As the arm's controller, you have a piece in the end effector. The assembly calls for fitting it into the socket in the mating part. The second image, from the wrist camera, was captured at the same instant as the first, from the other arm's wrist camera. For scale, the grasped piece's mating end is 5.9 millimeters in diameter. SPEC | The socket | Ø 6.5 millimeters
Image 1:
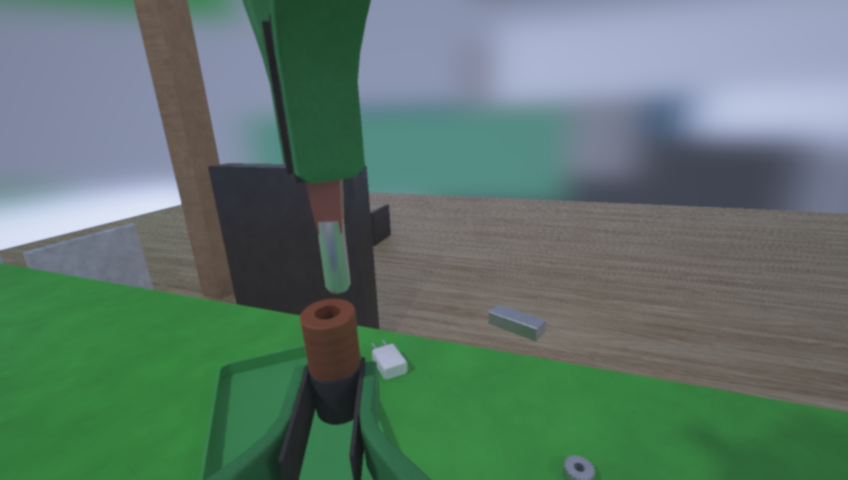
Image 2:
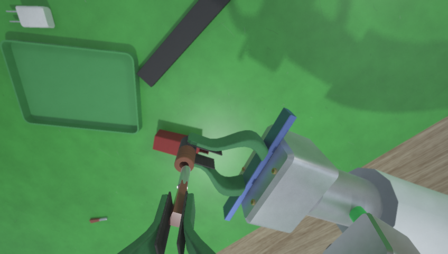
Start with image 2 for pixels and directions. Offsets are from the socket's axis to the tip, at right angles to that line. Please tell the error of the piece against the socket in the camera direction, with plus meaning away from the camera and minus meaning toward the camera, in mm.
-3.4 mm

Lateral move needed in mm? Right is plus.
-1.8 mm
